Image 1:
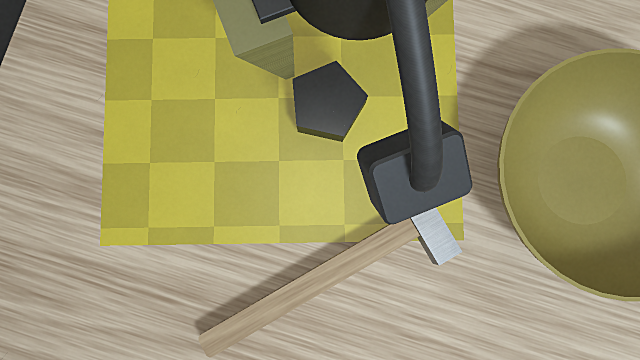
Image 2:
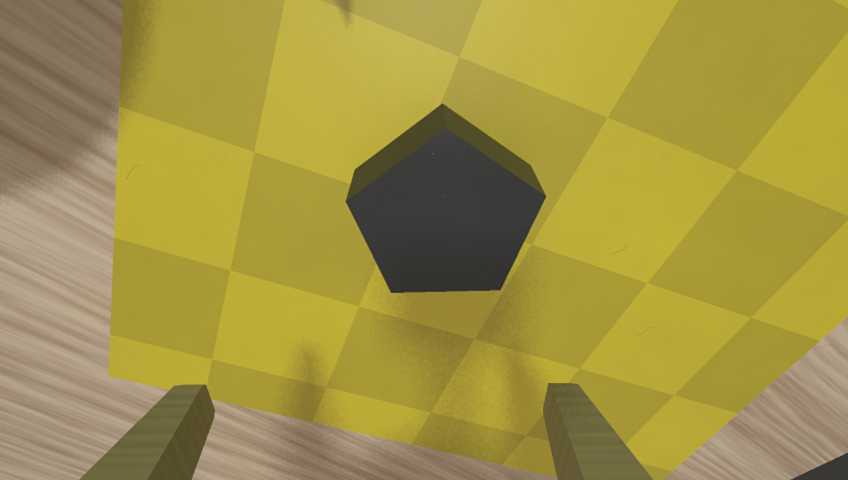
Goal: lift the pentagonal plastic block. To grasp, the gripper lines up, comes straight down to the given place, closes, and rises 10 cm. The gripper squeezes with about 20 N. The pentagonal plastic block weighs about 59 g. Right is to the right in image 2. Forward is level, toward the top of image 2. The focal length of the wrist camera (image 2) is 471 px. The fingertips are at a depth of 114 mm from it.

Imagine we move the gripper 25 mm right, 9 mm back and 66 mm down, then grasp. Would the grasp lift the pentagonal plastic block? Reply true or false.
true
